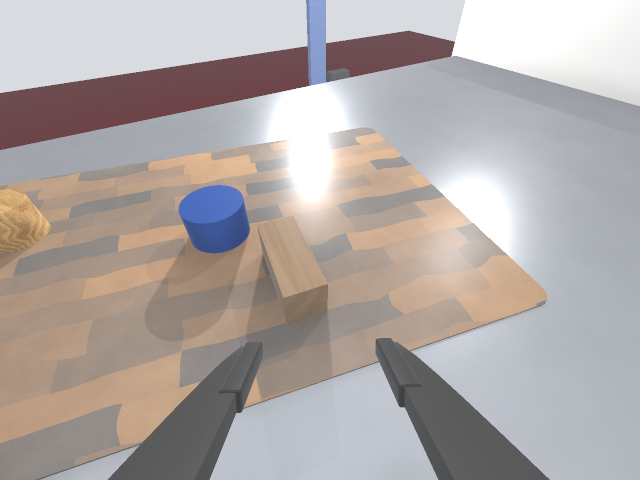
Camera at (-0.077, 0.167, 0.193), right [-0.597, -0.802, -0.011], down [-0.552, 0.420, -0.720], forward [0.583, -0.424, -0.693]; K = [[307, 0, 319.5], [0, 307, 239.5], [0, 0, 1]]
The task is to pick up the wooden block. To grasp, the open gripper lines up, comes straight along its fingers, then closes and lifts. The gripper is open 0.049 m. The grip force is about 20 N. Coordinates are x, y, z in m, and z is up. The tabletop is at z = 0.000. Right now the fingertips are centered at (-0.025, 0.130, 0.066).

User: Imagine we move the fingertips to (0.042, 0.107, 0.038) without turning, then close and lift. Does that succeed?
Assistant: No.

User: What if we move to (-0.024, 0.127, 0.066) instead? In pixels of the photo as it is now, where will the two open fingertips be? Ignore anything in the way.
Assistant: (268, 344) and (379, 340)
